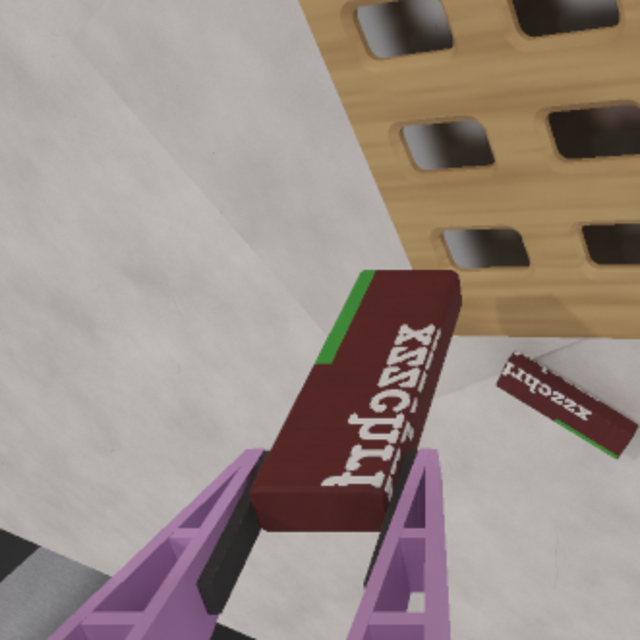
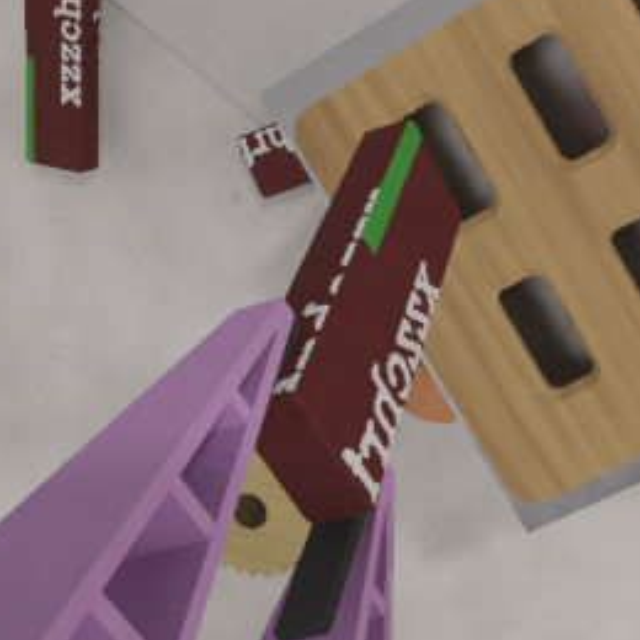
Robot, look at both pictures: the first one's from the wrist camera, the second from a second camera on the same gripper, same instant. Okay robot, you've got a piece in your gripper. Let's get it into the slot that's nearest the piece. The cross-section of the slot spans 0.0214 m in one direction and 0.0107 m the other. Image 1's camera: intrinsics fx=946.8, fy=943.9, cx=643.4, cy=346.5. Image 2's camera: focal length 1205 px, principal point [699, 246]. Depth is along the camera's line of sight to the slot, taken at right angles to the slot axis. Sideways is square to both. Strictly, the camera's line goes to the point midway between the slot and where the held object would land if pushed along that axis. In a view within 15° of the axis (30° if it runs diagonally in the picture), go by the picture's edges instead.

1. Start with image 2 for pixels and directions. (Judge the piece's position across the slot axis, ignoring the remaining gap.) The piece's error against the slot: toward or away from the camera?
Toward
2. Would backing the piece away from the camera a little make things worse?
No
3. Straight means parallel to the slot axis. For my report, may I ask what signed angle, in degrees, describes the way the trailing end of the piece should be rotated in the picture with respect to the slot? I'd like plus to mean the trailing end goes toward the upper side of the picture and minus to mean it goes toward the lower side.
+21°
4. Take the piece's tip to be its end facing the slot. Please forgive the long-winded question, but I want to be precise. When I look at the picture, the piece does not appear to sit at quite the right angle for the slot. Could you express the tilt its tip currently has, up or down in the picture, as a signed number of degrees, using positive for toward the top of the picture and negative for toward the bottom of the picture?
+21°
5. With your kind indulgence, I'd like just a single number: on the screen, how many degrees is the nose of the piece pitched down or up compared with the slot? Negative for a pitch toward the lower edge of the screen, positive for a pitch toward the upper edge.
+21°
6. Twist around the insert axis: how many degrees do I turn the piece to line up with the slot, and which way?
13°, counterclockwise
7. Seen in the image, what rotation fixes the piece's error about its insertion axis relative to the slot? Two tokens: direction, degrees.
anticlockwise 13
